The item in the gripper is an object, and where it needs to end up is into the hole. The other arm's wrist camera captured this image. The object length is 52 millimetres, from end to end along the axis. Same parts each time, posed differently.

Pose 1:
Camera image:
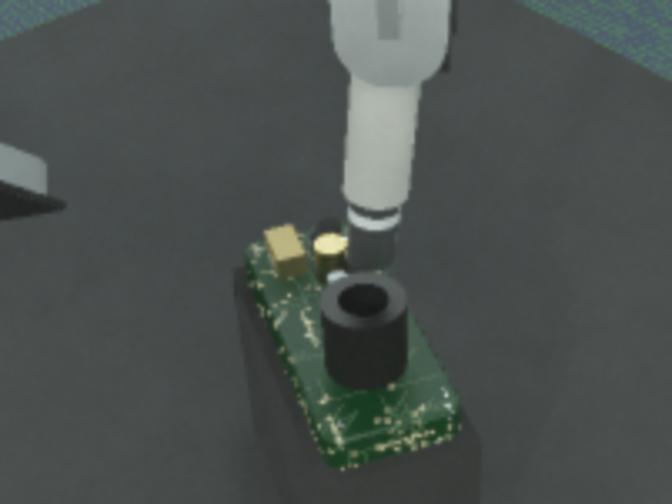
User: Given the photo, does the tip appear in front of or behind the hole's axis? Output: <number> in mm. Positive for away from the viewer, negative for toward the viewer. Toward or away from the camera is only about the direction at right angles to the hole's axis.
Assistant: 3
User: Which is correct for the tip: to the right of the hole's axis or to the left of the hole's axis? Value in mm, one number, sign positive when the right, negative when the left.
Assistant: 1
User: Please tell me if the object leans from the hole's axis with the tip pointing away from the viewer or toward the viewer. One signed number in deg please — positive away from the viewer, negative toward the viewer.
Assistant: 0.0
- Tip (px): (370, 256)
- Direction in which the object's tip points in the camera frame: [-0.08, 0.65, 0.76]

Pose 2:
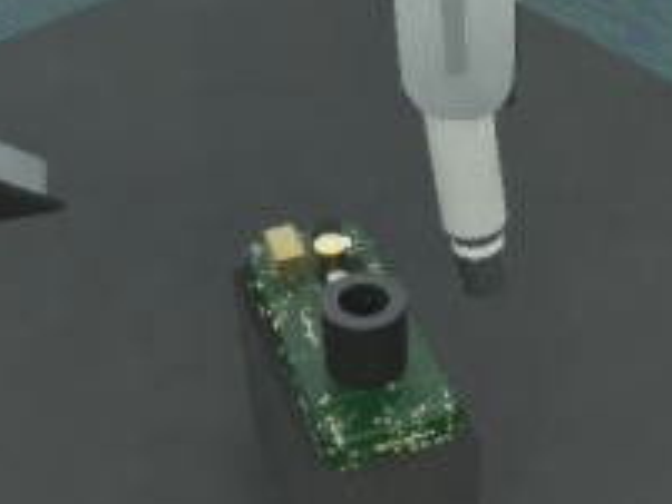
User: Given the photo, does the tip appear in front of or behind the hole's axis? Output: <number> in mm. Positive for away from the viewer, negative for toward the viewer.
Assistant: 3
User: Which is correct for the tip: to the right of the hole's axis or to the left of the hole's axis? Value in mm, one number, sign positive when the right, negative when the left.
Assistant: 21
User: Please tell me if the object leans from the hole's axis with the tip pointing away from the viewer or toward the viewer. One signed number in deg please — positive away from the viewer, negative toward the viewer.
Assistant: -0.5
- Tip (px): (484, 282)
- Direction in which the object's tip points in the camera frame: [0.17, 0.65, 0.74]

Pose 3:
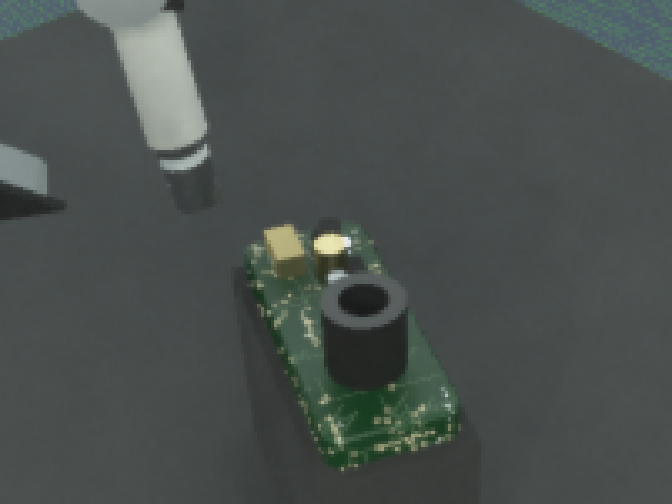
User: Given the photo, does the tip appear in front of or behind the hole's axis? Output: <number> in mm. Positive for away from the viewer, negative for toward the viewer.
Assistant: 19
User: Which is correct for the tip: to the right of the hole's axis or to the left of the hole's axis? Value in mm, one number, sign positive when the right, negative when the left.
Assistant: -27
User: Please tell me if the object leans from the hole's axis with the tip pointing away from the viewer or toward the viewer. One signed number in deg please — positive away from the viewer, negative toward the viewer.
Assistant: -4.3
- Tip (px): (197, 200)
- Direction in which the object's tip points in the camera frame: [0.16, 0.68, 0.71]

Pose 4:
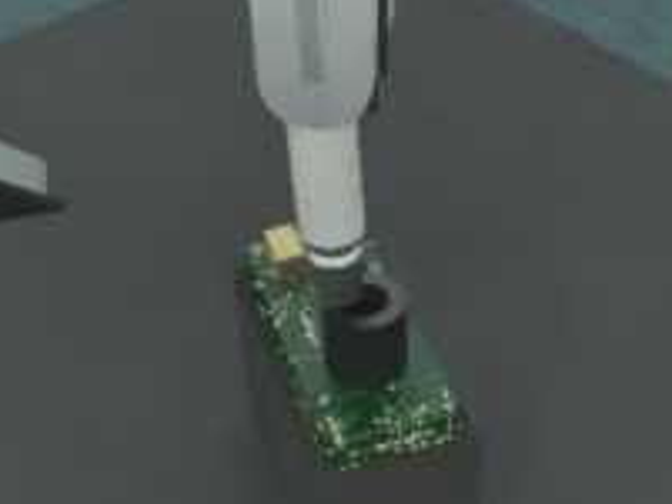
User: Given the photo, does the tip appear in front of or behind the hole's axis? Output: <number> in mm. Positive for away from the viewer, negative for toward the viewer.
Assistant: -1
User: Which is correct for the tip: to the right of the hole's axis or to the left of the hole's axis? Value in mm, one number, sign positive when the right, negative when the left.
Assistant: -4
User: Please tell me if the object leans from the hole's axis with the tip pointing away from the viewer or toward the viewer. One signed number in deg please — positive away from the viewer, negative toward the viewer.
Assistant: 0.5
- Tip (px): (338, 292)
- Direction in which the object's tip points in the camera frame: [0.05, 0.64, 0.77]

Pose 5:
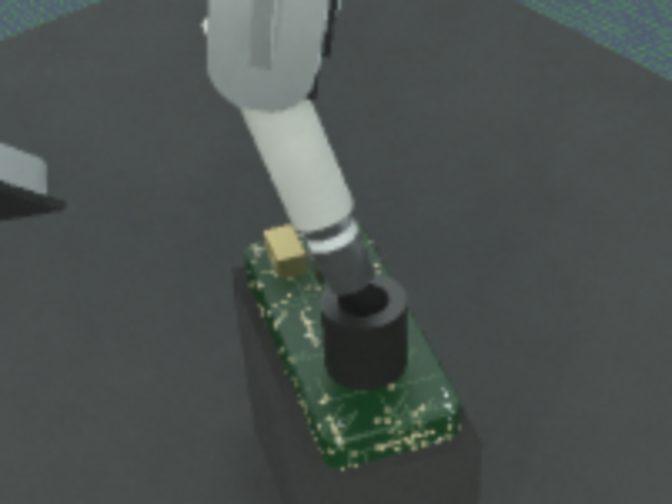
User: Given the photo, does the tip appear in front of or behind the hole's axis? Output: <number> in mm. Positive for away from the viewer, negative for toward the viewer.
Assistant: 0
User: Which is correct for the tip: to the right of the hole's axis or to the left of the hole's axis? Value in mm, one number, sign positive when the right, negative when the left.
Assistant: -2
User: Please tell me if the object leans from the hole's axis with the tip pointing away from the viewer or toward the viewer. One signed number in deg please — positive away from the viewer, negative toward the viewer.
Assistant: -9.0
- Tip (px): (352, 280)
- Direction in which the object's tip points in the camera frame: [0.33, 0.71, 0.62]

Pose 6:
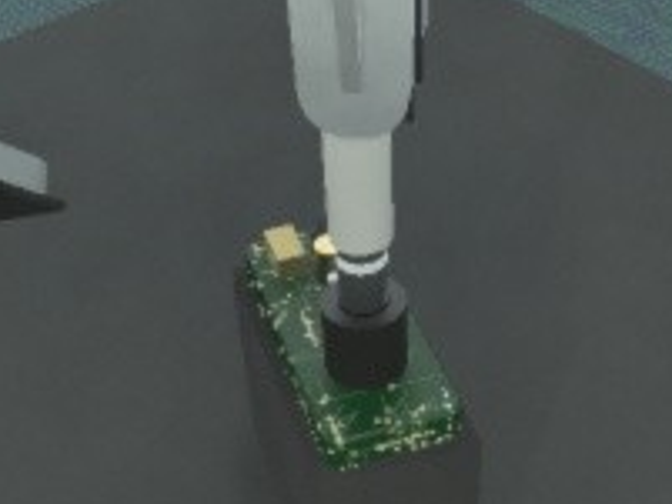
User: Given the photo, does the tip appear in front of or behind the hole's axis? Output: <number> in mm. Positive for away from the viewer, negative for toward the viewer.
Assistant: 0
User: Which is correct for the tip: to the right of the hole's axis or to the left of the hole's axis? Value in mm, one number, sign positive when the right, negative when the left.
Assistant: 0
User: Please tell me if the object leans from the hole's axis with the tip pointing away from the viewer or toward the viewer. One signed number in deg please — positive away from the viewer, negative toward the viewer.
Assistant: 0.0
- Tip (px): (363, 299)
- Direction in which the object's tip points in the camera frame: [0.02, 0.65, 0.76]
